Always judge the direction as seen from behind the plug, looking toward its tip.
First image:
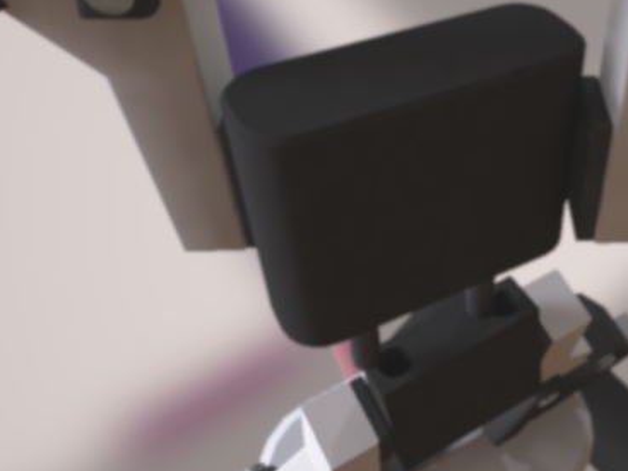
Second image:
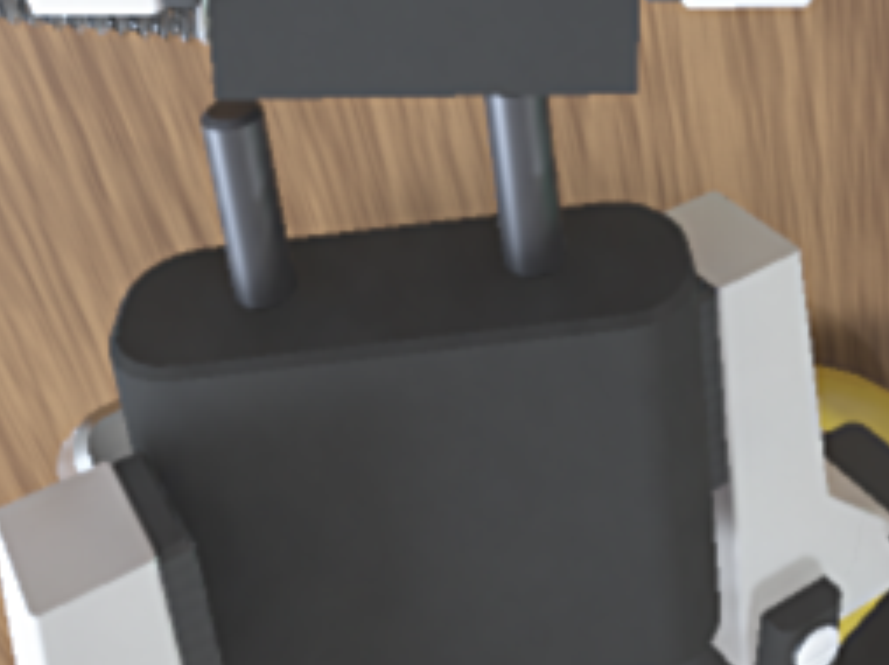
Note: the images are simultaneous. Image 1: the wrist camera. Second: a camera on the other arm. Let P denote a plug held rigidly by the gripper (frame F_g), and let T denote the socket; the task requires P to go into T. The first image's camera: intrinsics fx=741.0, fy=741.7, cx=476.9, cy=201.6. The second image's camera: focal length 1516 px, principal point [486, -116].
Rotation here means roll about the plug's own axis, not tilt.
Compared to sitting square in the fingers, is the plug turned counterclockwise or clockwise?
Counterclockwise
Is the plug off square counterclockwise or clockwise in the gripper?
Counterclockwise
